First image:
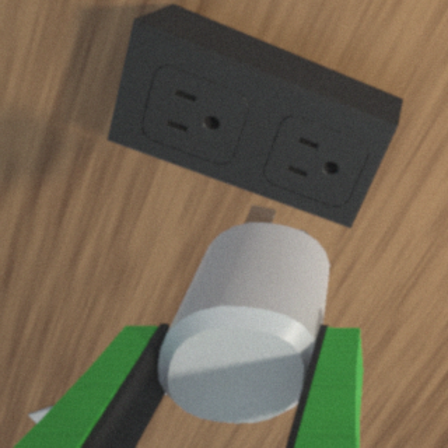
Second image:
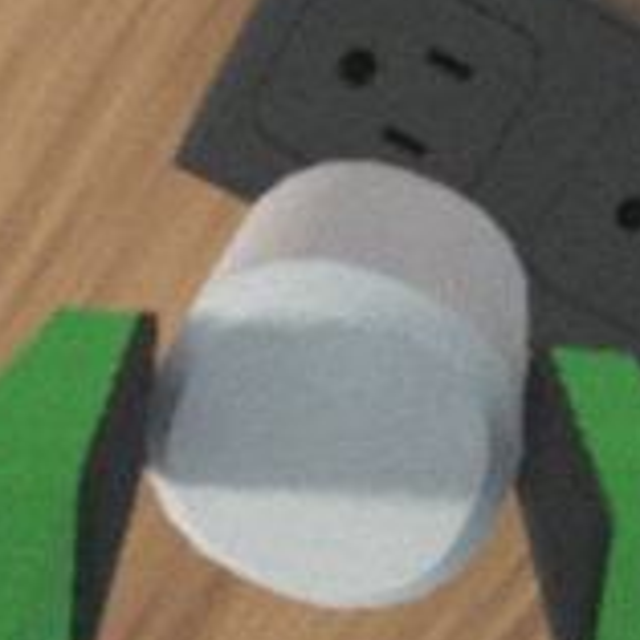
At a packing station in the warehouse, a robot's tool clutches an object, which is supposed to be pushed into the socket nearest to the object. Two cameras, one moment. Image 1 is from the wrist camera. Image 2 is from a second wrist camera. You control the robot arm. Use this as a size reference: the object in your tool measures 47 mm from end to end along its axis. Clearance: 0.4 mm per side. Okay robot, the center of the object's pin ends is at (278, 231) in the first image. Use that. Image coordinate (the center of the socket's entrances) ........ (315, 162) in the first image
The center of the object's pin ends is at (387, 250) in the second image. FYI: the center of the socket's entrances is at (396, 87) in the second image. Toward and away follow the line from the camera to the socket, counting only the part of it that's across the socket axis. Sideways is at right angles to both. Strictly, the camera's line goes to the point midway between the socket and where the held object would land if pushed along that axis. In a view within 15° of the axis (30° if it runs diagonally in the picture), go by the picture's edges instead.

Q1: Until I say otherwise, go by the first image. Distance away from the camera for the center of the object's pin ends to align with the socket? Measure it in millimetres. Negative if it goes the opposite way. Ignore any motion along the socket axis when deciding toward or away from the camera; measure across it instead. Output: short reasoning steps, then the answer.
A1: The first image: leading end at (278, 231), socket at (315, 162)
The second image: leading end at (387, 250), socket at (396, 87)
Let g be the gap along the axis, d the offset away from the first image's camera, and s the offset to the right in the first image
s ≈ -0.9 mm
In the first image it looks 20.9 mm out along the axis: 0.52 g + 0.85 d = 20.9
In the second image it looks 17.2 mm out along the axis: 0.24 g - 0.74 d - 0.63 s = 17.2
Solving: g = 50.3 mm, d = -6.2 mm
Final answer: 6.2
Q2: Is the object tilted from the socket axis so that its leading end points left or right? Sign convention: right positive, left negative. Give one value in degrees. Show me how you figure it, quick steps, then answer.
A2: Leading end at (278, 231)
30 mm back along its center line: (255, 312)
If it were straight, that would be at (237, 314)
The difference has a component of 15.2 px right
At about 4.67 px/mm, that's 15.2 / 4.67 = 3.3 mm
Its back end leans asin(3.3 / 30) = 6° that way, so its leading end points left
Final answer: -6
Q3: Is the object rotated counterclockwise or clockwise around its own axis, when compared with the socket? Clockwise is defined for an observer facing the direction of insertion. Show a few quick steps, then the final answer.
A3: Across its leading end, its midline runs from (247, 226) to (308, 237)
Matched to the socket, that would run from (248, 223) to (307, 239)
So it's rolled about 7° counterclockwise
Final answer: counterclockwise
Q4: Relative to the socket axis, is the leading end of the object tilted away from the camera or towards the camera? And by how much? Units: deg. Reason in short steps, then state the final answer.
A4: Leading end at (278, 231)
30 mm back along its center line: (255, 312)
If it were straight, that would be at (237, 314)
The difference has a component of 7.1 px towards the camera
At about 3.48 px/mm, that's 7.1 / 3.48 = 2.0 mm
Its back end leans asin(2.0 / 30) = 4° that way, so its leading end points away from the camera
Final answer: away, 4°
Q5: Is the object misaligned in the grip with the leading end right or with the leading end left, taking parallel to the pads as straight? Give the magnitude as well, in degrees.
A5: left, 8°
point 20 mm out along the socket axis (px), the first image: (301, 191)
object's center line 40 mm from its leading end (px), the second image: (336, 416)
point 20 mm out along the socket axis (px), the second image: (401, 125)
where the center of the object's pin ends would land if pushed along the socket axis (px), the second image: (378, 127)
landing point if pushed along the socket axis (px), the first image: (319, 148)
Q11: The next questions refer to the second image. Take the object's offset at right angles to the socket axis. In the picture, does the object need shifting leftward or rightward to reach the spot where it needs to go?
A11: It needs shifting rightward.
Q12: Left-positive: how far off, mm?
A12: 2.5 mm
